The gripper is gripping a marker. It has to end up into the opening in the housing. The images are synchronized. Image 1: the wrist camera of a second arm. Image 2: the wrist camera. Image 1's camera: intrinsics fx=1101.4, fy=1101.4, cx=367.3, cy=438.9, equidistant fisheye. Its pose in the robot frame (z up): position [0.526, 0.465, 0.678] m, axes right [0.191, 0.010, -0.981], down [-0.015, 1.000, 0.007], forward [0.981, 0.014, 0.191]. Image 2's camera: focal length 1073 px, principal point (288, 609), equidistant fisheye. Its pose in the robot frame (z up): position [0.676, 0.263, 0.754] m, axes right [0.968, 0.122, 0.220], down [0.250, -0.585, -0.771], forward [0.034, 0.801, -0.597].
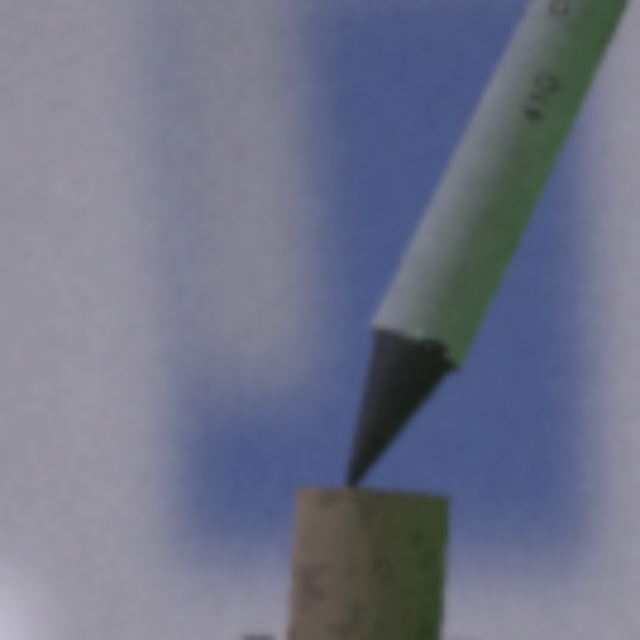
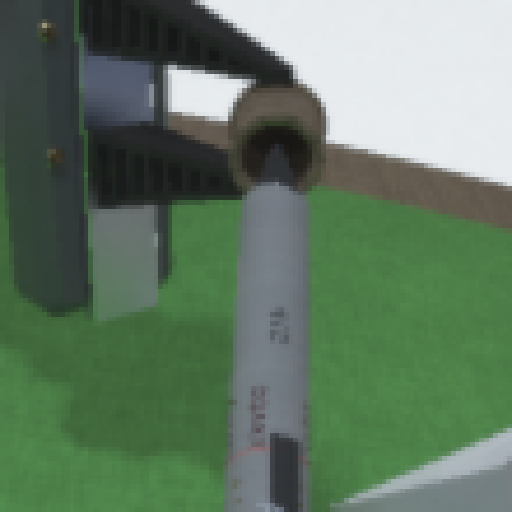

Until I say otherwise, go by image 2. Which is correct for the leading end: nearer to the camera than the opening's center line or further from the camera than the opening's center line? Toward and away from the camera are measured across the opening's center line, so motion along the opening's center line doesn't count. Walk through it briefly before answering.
Image 2: leading end at (277, 146), opening at (276, 159)
Image 1: leading end at (349, 487), opening at (373, 493)
Let g be the gap along the axis, d the offset away from image 2's camera, and s the offset to the right in image 2
s ≈ 0.1 mm
In image 2 it looks -2.7 mm out along the axis: 0.28 g + 0.96 d = -2.7
In image 1 it looks 0.6 mm out along the axis: 1.0 g - 0.06 s = 0.6
Solving: g = 0.6 mm, d = -3.0 mm
Answer: nearer
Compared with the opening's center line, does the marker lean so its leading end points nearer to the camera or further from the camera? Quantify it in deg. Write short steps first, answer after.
If it were straight, the marker would be seen about 16° from end-on
It's seen about 38° from end-on
Its back end leans 38 - 16 = 22° further from the camera, so its leading end points nearer to the camera
Answer: nearer, 22°
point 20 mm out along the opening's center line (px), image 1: (383, 333)
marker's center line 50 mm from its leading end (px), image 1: (513, 141)
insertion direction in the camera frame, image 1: [-0.06, 0.99, -0.11]
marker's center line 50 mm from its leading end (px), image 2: (271, 330)
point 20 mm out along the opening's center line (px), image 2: (275, 190)
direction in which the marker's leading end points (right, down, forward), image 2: [0.01, -0.88, 0.47]
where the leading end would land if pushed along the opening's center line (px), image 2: (277, 145)
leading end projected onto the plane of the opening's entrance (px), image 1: (349, 492)
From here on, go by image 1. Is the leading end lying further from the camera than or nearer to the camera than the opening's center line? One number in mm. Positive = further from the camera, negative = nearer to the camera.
0.1
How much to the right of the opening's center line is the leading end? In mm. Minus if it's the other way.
-3.0
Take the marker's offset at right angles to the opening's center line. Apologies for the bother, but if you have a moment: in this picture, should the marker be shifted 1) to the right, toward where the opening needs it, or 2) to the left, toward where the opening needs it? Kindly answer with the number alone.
1
